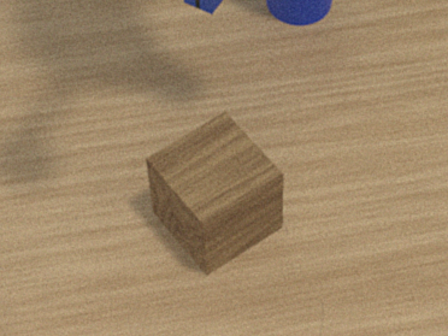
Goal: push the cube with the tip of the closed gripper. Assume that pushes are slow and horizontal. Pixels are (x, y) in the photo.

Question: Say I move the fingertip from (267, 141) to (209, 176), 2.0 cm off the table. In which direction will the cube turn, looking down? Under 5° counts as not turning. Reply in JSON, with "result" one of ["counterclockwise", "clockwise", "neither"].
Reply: {"result": "counterclockwise"}
